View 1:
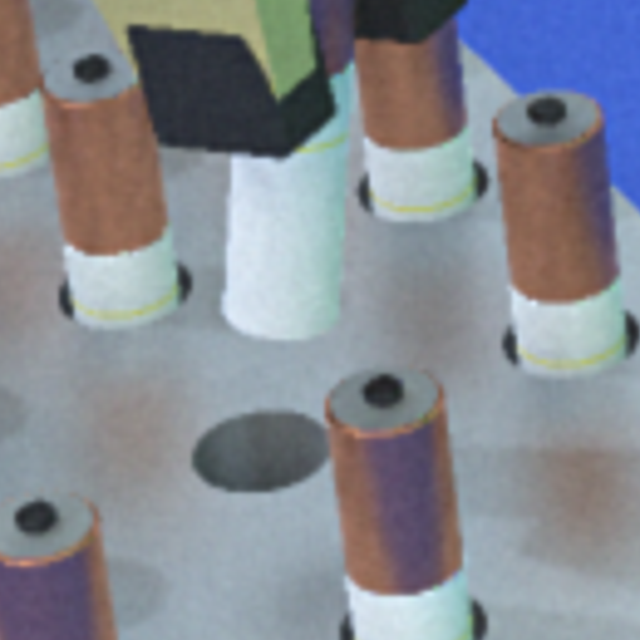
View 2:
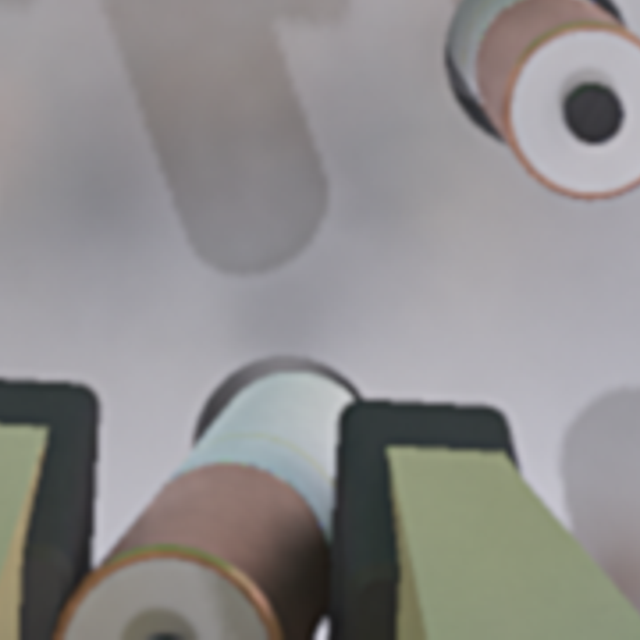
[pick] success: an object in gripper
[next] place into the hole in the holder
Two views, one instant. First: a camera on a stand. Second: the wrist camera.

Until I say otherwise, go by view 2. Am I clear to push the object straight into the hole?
Not yet. Swing the object's tail end 8° to the right and 6° further from the camera, pivoting on its tip. Move the object 4.7 mm further from the camera. Then guide it straight in.
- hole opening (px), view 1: [261, 451]
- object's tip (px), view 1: [281, 315]
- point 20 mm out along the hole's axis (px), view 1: [237, 271]
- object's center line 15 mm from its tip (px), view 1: [289, 169]
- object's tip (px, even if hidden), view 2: [297, 459]
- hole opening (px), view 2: [286, 453]
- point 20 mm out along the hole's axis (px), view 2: [290, 556]
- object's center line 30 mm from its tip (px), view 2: [219, 588]
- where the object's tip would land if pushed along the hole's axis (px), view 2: [292, 383]
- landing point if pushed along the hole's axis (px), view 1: [301, 465]

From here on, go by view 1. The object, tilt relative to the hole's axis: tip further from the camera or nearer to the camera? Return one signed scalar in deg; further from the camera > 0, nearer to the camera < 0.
-4
